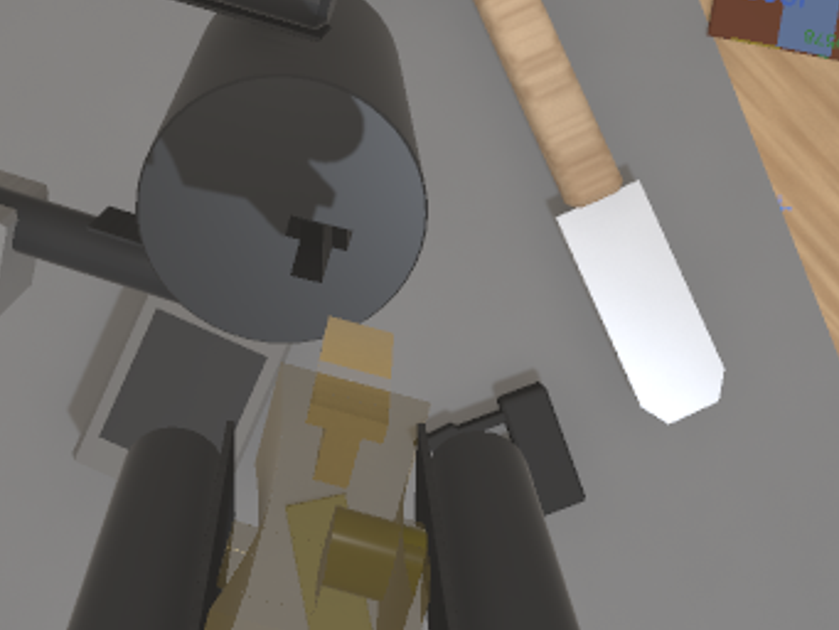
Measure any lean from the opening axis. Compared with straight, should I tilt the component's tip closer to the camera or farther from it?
Closer to the camera.

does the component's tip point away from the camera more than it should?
yes

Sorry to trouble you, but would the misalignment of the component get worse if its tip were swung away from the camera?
Yes

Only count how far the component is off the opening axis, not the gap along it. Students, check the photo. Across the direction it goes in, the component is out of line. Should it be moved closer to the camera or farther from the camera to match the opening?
Closer

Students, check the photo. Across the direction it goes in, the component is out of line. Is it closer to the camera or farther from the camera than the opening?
Farther

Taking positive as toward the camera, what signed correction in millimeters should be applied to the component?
+1.4 mm

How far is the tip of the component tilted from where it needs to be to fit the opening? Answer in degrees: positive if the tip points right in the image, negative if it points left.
+4°

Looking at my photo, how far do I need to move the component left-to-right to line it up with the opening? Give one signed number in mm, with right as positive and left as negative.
-4.8 mm

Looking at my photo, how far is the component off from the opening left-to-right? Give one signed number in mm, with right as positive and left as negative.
+4.8 mm

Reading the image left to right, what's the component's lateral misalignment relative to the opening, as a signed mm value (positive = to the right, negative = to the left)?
+4.8 mm
